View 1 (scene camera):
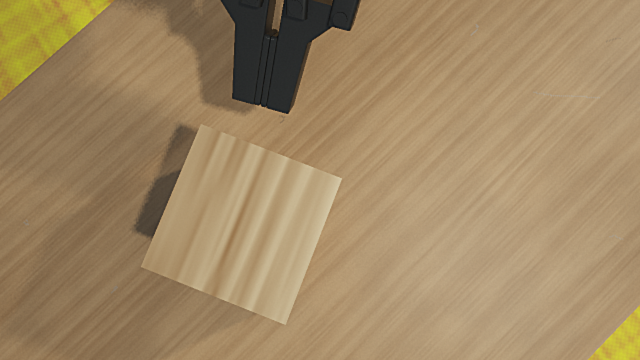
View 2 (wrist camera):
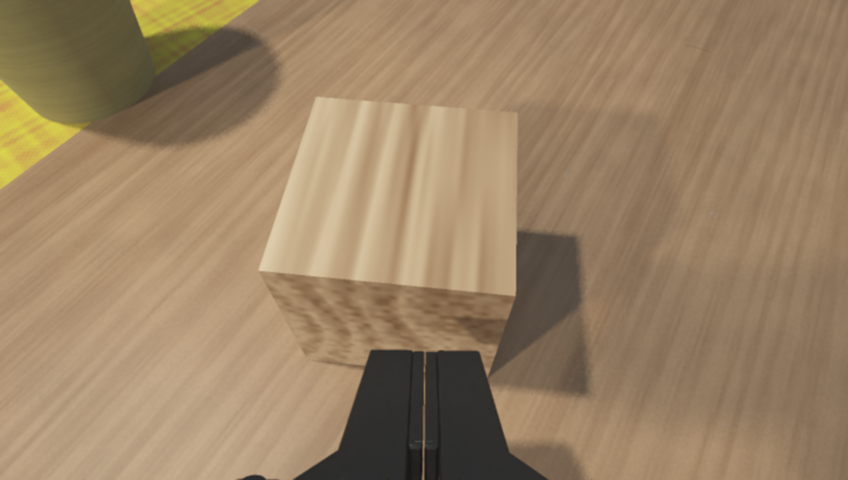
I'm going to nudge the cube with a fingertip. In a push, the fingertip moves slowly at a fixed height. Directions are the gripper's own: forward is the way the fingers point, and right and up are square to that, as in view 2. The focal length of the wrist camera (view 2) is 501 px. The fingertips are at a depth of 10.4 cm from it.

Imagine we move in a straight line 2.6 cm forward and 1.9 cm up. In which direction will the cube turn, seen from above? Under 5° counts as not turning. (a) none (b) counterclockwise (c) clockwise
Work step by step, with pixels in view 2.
The push goes from (424, 373) to (427, 241).
In view 2, it goes mostly up.
The center of mass is at (405, 244). Projected to the push's height, it's at (402, 193).
The push's line passes right of the center of mass.
Pushing up, right of the center of mass, turns it counterclockwise.
Answer: b
